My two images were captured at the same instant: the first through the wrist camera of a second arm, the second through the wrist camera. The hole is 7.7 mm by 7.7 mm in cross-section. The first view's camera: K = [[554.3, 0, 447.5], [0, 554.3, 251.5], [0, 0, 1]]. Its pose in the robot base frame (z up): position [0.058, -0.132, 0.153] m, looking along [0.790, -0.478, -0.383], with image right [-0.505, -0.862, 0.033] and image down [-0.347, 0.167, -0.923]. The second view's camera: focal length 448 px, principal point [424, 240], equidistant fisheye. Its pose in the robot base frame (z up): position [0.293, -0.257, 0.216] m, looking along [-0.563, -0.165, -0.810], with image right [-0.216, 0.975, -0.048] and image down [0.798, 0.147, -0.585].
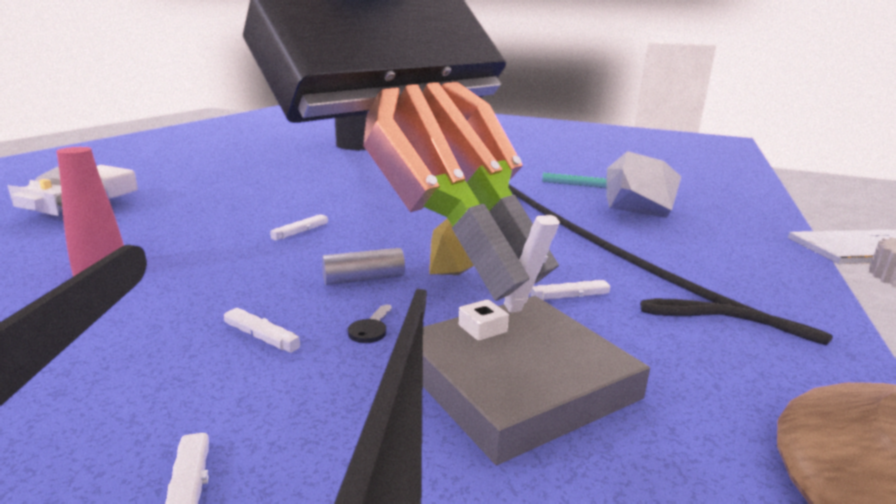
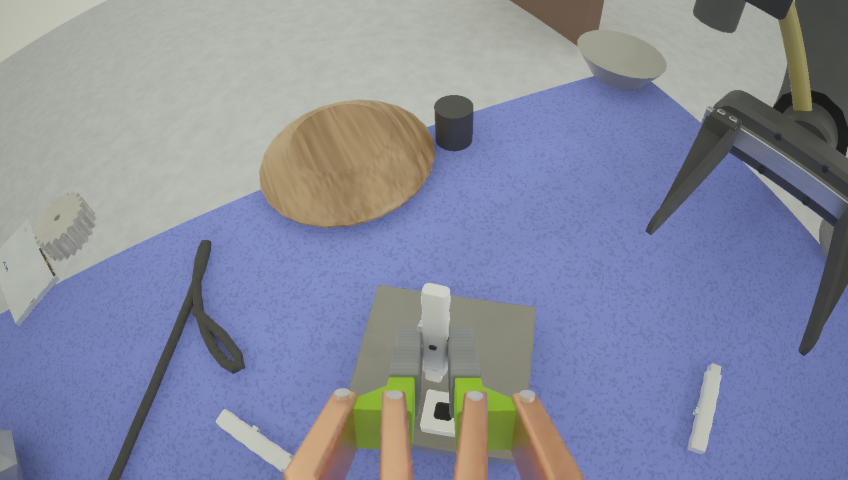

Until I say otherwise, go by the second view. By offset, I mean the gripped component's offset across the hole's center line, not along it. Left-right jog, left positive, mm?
-3 mm
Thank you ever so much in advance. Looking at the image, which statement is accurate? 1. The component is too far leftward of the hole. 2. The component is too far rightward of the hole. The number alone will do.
1
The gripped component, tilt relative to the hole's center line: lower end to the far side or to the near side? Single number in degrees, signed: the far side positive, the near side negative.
-18.3
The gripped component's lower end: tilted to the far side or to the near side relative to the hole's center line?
Near side
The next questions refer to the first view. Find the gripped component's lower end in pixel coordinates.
[512, 306]
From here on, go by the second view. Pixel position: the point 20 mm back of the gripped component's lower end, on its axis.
[435, 345]
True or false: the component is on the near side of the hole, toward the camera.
False
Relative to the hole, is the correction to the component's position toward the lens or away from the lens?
Toward the lens
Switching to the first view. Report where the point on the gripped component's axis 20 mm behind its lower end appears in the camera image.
[525, 274]
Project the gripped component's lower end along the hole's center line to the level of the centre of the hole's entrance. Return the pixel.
[511, 319]
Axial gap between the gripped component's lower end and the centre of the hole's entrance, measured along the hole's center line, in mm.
7 mm
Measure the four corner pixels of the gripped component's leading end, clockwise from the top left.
[503, 302], [515, 300], [522, 311], [509, 313]
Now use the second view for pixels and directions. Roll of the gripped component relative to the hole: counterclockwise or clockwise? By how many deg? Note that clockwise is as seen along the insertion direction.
7.2 degrees clockwise
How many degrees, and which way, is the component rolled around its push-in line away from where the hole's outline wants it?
7.2° clockwise.
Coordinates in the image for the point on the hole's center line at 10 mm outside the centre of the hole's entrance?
[443, 405]
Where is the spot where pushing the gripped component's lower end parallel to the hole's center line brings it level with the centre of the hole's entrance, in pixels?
[435, 380]
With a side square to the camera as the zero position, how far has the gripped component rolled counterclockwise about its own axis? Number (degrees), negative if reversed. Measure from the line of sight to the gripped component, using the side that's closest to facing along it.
-17.3
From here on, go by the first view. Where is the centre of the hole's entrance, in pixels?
[483, 310]
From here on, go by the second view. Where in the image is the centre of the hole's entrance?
[443, 411]
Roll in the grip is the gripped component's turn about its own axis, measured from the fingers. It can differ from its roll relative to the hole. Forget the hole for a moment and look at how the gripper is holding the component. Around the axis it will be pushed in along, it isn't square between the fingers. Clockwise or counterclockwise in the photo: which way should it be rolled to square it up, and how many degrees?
counterclockwise, 17.4 degrees
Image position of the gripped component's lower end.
[435, 375]
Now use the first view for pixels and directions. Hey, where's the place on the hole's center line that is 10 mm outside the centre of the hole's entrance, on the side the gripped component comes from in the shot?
[485, 291]
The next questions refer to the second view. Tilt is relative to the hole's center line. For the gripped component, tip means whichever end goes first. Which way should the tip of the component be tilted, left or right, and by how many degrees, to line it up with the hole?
Right, 2.8 degrees
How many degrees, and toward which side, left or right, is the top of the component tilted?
2.8 degrees, right
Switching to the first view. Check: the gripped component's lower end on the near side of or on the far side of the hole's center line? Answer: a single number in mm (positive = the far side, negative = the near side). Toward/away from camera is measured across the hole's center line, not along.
-7
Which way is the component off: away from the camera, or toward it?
toward
